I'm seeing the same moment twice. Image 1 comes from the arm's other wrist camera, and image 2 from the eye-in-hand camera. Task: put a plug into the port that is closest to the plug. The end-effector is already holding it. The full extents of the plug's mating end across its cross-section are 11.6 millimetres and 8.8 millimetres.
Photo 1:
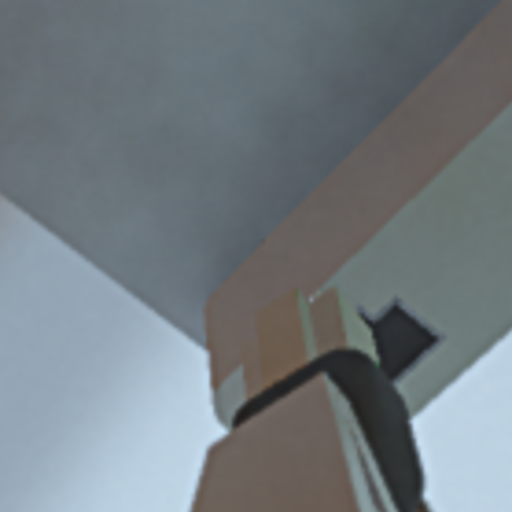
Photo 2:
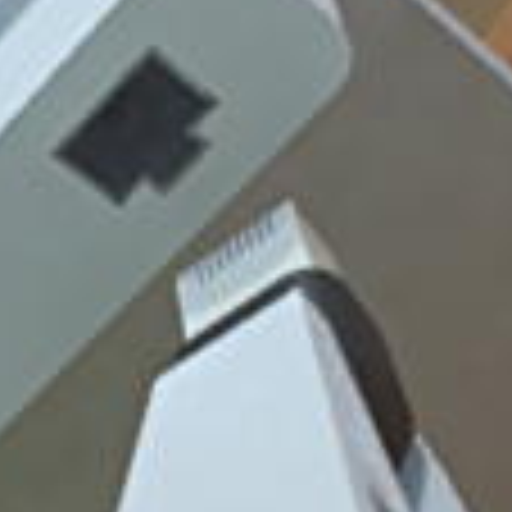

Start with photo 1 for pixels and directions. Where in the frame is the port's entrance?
(378, 357)
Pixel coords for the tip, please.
(305, 336)
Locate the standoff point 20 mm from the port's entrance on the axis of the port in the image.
(406, 455)
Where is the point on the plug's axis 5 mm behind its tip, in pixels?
(309, 361)
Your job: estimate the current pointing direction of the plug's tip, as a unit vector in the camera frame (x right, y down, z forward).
[0.02, -0.58, 0.82]
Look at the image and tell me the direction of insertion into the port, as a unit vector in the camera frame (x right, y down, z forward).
[0.01, -0.56, 0.83]
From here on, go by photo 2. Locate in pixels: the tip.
(253, 266)
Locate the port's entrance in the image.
(134, 128)
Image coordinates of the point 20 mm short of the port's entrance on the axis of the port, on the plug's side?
(149, 238)
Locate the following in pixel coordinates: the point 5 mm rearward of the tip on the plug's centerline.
(261, 294)
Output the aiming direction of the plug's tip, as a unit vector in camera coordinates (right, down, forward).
[-0.02, -0.52, 0.85]
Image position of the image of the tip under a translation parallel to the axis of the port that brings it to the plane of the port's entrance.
(242, 212)
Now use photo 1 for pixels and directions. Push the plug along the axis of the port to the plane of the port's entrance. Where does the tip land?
(295, 292)
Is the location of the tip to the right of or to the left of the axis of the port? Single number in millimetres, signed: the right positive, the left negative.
-7
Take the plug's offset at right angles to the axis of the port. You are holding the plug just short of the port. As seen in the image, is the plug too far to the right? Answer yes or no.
No
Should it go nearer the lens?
No
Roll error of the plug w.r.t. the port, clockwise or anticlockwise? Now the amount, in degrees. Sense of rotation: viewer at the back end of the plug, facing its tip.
12° clockwise
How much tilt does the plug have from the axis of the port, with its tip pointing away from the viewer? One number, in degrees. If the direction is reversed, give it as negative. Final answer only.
-1
